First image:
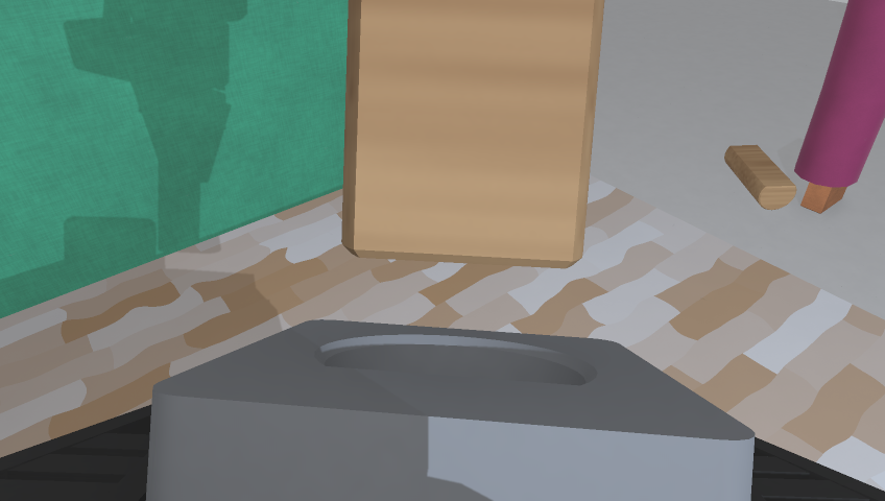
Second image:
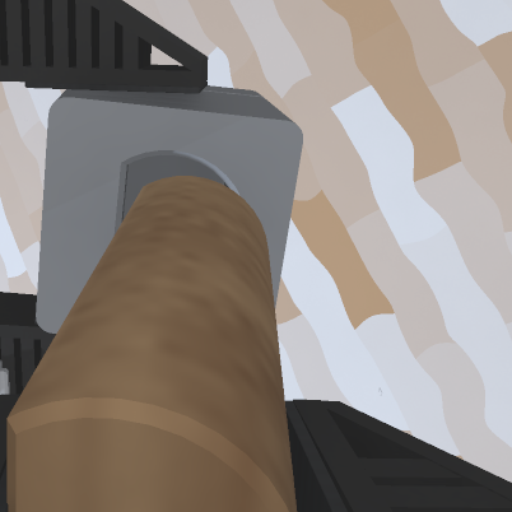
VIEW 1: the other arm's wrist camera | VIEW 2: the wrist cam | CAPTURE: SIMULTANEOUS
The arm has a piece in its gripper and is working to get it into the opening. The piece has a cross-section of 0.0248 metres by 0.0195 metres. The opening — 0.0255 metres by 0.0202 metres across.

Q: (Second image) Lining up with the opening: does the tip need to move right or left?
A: left

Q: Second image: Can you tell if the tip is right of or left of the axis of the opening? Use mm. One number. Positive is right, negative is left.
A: 2.9

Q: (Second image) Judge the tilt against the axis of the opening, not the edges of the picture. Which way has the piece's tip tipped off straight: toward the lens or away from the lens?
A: Away from the lens, by 1.7°.

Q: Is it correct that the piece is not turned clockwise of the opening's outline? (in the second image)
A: Yes

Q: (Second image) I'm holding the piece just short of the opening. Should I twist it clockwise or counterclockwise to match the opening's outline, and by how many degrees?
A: Clockwise, 2.9 degrees.

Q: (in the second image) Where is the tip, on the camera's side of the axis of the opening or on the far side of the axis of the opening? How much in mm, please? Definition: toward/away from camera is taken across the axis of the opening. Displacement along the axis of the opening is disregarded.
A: far side, 0.5 mm

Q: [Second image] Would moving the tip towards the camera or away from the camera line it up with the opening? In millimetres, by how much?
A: towards, 0.5 mm

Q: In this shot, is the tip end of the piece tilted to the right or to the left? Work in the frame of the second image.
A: It's tilted to the right.

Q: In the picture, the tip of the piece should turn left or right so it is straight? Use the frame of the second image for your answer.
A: left
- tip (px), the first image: [461, 254]
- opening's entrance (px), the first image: [455, 357]
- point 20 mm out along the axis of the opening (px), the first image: [467, 157]
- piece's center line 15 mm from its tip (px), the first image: [469, 108]
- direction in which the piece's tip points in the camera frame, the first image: [-0.05, 0.99, 0.13]
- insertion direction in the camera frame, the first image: [-0.06, 1.00, 0.00]
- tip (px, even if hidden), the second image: [186, 253]
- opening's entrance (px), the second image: [165, 231]
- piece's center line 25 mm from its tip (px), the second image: [169, 323]
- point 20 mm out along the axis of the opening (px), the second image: [168, 276]
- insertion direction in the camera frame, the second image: [-0.04, -0.28, 0.96]
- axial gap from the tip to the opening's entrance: 10.3 mm
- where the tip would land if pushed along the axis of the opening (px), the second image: [183, 232]
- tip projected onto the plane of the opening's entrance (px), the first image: [454, 351]
